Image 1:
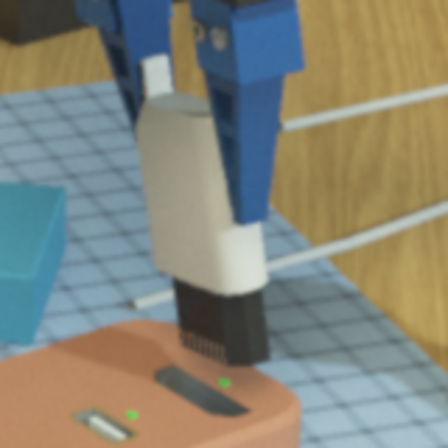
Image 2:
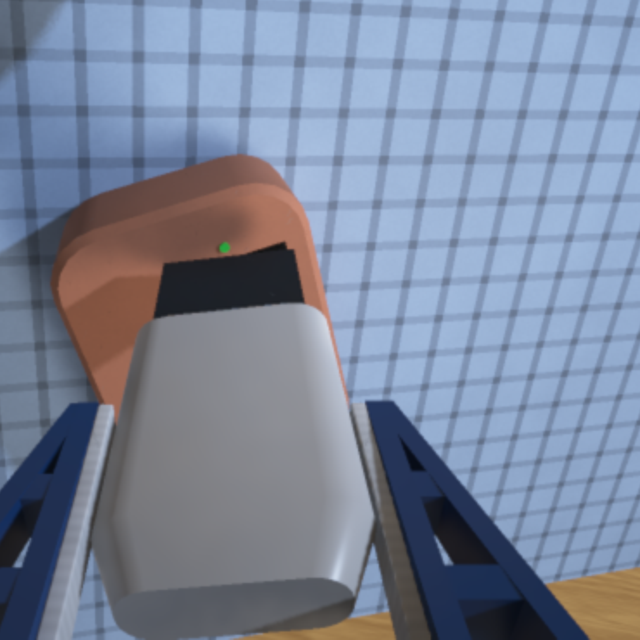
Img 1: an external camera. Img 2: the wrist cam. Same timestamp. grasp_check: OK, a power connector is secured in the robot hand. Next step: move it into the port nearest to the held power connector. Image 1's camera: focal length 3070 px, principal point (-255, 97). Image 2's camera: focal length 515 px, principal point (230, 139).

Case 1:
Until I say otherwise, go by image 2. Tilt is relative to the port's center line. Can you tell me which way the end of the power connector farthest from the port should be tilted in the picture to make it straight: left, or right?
Right
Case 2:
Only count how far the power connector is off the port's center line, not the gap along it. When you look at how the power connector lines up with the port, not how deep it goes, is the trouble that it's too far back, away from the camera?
No
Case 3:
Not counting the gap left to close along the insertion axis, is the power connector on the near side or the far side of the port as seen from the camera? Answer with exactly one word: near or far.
near
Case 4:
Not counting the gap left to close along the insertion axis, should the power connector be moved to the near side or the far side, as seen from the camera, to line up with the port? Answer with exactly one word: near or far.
far
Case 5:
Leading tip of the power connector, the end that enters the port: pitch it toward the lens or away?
Away
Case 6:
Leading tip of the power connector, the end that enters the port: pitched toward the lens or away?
Toward the lens
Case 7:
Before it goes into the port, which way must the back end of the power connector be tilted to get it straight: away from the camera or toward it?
The back end must be tilted 3° toward the camera.
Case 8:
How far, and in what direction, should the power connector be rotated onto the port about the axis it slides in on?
6 degrees counterclockwise
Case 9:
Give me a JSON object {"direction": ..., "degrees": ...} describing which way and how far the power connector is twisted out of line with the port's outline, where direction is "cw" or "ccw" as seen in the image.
{"direction": "cw", "degrees": 6}
